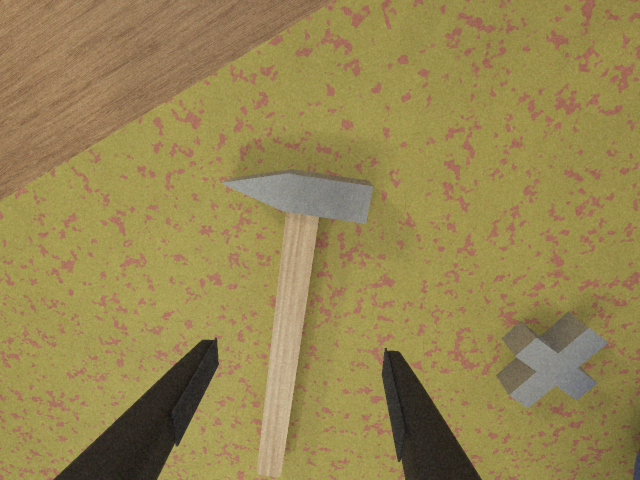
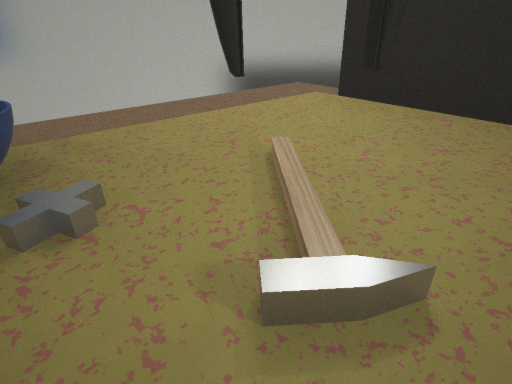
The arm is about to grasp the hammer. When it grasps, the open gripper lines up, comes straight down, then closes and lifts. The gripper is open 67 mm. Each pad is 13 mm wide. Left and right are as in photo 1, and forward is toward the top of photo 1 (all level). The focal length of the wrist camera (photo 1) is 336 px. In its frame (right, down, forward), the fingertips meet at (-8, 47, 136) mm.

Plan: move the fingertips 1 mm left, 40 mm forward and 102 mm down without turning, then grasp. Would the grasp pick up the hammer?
No

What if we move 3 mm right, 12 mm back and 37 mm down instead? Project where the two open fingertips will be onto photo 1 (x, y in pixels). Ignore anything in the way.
(249, 326) and (378, 334)

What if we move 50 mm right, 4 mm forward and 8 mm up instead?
(342, 358) and (523, 369)

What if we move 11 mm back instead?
(220, 373) and (381, 384)
